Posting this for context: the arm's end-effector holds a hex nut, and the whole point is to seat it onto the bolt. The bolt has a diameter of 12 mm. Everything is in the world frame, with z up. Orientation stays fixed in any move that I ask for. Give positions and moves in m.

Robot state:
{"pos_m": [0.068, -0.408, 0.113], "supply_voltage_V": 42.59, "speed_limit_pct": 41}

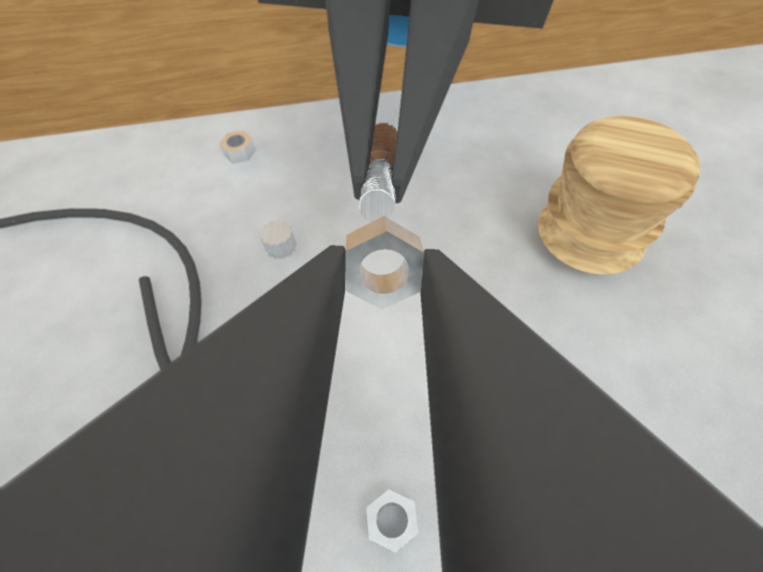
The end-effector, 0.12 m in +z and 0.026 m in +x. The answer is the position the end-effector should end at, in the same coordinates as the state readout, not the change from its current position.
[0.094, -0.408, 0.233]

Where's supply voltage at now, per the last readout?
42.59 V
